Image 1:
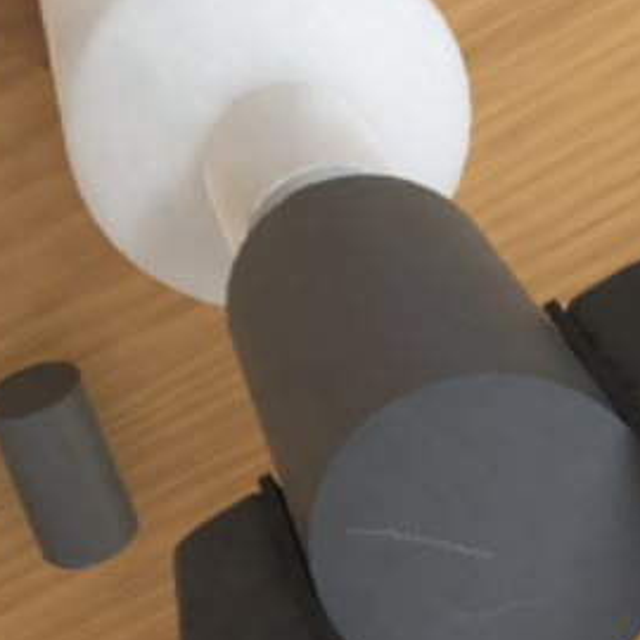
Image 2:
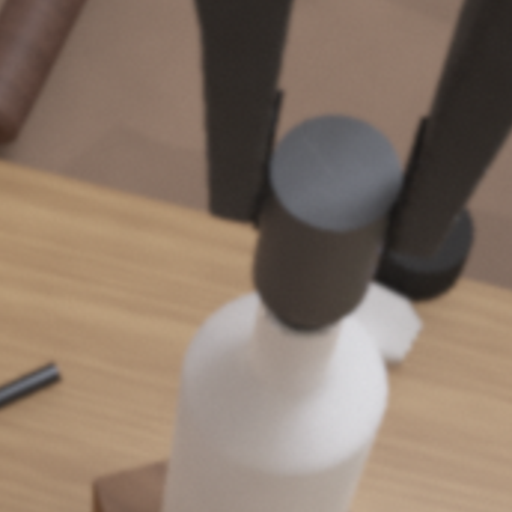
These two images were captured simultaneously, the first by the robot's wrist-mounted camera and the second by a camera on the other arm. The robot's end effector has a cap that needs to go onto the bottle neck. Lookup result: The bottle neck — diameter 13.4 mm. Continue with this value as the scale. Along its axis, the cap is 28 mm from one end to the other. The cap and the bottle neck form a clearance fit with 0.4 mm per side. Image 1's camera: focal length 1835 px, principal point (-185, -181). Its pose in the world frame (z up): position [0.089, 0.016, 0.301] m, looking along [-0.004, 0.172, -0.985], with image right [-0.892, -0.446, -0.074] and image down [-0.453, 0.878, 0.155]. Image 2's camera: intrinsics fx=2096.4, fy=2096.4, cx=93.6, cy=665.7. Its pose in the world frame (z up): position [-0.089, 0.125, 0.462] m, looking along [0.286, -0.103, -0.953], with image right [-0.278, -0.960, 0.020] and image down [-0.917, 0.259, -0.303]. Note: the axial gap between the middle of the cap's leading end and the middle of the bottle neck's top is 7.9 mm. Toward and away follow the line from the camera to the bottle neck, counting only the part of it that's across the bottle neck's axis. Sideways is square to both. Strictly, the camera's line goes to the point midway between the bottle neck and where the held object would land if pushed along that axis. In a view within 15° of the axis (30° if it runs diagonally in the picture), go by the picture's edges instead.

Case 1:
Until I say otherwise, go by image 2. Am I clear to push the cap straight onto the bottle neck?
Yes. It's lined up and straight, so slide it straight on.
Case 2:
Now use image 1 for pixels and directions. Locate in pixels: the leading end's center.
(363, 303)
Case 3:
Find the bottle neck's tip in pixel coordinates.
(337, 255)
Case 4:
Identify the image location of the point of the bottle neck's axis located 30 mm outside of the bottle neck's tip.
(455, 476)
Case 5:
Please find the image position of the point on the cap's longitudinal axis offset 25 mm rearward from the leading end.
(471, 505)
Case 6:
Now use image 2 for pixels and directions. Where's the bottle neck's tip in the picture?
(304, 299)
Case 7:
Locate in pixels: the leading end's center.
(310, 273)
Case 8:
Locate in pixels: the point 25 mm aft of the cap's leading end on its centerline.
(332, 185)
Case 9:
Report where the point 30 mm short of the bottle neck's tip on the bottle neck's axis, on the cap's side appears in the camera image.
(329, 196)
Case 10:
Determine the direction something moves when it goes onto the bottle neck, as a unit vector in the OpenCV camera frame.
[-0.02, 0.30, 0.95]
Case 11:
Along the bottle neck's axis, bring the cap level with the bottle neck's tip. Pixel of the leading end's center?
(304, 299)
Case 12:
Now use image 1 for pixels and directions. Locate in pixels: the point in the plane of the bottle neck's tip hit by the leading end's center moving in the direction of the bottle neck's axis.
(337, 255)
